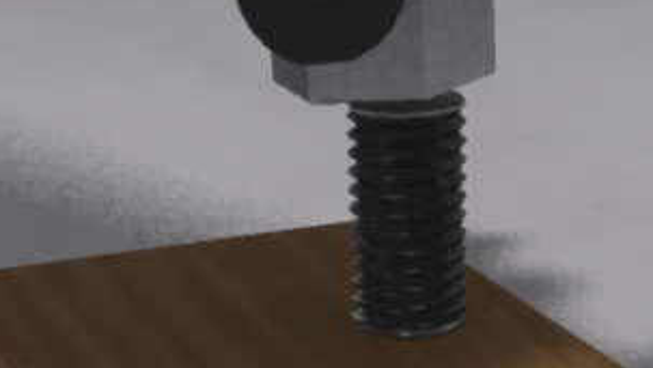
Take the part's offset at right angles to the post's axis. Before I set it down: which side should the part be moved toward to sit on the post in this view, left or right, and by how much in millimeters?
Right, 3.0 millimeters
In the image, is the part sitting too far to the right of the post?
No
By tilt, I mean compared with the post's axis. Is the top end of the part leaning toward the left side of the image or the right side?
Left side
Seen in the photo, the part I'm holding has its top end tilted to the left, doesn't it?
Yes
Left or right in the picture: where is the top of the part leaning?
Left
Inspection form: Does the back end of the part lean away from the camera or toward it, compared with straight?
The back end leans 2° toward the camera.
